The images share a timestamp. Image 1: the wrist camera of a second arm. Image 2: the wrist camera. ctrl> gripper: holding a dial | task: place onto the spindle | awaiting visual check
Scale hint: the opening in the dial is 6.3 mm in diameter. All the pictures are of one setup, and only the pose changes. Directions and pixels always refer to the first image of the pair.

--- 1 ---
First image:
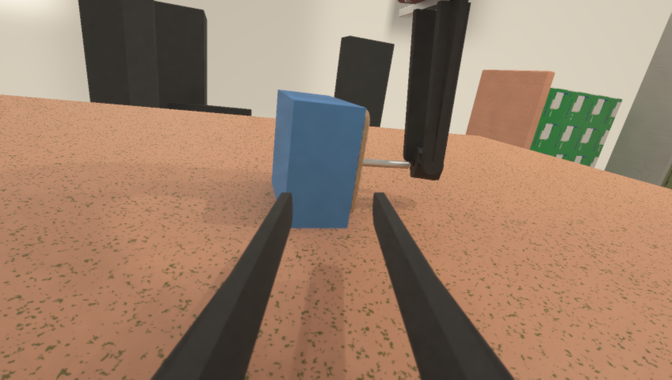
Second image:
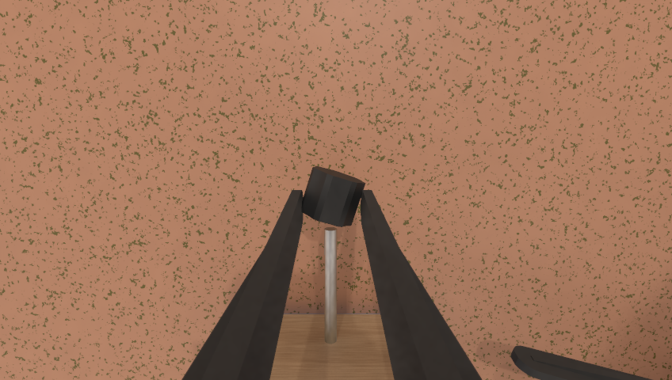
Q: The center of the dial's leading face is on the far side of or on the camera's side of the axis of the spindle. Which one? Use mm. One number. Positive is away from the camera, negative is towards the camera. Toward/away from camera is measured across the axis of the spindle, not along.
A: 1.8
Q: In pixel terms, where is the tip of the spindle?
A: [407, 165]
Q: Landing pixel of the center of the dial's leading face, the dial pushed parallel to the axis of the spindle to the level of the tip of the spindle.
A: [406, 162]
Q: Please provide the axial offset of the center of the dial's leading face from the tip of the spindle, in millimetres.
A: 6.4

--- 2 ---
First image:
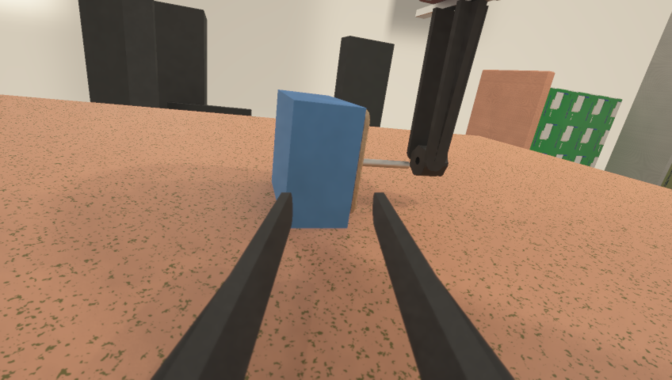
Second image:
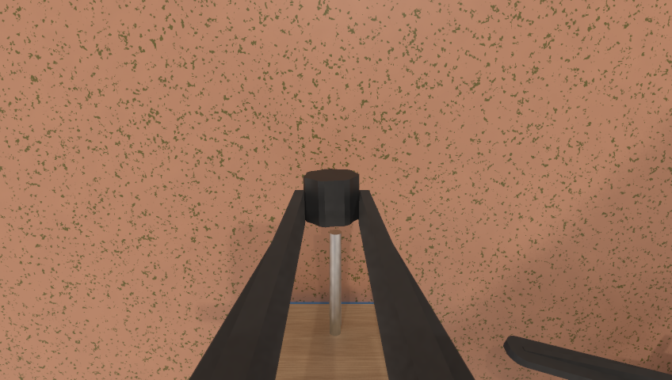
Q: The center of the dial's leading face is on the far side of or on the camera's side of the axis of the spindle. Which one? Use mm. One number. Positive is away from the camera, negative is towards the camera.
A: 0.7
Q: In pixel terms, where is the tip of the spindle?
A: [407, 165]
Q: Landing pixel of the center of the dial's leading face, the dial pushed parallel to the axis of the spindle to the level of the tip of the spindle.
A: [407, 160]
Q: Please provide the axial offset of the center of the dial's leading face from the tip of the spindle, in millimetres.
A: 8.9
